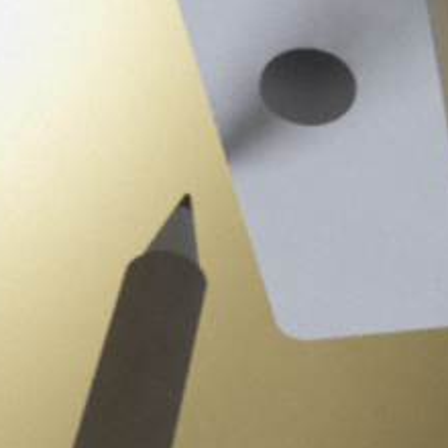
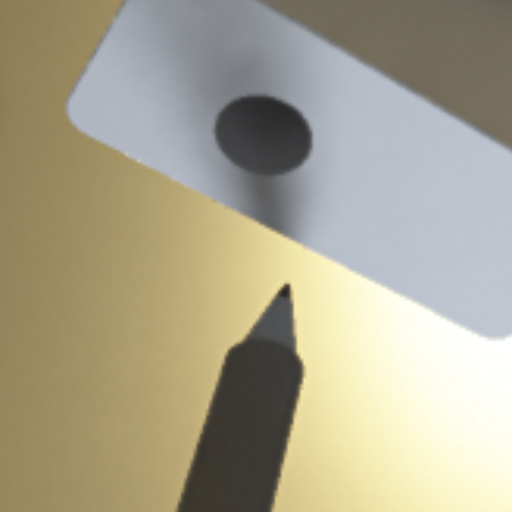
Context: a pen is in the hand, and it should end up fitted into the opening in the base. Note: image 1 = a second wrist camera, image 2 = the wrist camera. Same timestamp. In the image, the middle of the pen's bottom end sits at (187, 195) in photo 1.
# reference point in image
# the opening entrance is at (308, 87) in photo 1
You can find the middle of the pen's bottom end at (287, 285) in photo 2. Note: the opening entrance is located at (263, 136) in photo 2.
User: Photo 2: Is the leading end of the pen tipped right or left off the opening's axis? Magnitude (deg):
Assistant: right, 1°
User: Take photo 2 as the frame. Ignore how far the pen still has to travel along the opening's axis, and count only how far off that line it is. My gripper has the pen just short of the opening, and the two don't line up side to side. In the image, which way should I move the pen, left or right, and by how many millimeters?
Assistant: Left, 8 mm
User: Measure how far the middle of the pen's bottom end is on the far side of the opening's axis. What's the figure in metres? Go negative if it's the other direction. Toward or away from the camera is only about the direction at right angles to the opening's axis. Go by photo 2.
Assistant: 0.023
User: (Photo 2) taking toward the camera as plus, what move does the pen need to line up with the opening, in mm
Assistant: +23 mm
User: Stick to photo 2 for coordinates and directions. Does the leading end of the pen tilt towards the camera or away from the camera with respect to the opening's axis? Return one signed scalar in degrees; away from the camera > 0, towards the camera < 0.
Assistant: 0
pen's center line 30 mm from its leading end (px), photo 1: (143, 369)
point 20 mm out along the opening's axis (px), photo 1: (293, 192)
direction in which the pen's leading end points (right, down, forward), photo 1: [0.00, -0.57, 0.82]
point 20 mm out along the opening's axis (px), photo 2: (231, 234)
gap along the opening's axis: 0.002 m
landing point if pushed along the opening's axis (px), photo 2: (289, 278)
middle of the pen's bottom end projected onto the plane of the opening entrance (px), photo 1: (189, 188)
